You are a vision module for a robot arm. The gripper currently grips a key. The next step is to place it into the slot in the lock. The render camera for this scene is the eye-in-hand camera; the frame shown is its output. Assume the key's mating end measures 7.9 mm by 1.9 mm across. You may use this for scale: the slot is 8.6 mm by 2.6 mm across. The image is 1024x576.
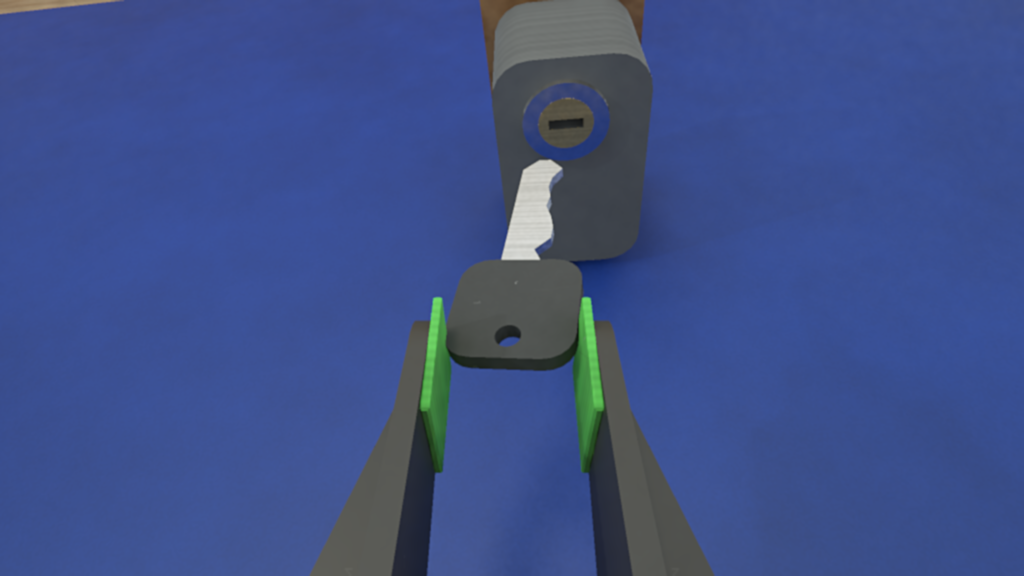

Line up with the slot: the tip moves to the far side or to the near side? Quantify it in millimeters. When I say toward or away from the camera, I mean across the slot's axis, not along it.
far side, 9.6 mm

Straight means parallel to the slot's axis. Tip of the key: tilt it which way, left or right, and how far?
9.0° to the left

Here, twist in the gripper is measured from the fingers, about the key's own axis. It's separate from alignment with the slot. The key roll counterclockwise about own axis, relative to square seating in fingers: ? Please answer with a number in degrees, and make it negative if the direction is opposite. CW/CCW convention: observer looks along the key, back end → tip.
9.6

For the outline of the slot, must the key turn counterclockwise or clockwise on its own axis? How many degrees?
clockwise, 4.5 degrees

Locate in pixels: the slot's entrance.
(566, 123)

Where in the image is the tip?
(545, 164)

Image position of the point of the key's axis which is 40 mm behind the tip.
(514, 314)

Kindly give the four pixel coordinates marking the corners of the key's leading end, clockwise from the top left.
(539, 160), (550, 160), (551, 168), (540, 168)

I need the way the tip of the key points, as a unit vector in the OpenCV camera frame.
[0.16, -0.73, 0.67]

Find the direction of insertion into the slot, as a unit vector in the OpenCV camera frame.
[0.00, -0.73, 0.68]

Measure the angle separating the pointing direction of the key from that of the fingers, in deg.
9.1 degrees

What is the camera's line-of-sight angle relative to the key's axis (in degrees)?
35.3 degrees

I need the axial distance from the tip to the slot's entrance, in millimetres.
29.9 mm

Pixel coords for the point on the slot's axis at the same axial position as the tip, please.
(575, 198)

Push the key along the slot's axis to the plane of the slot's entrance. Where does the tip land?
(540, 91)

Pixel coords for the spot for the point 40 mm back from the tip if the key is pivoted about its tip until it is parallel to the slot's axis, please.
(556, 316)
